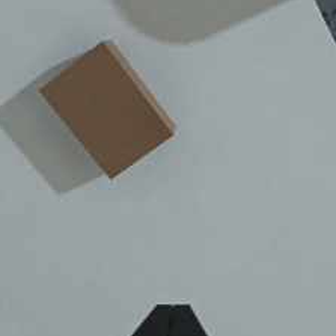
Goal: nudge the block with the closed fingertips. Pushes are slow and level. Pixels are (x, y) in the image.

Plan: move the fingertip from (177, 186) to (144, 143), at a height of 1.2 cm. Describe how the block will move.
It slides along with almost no turn.
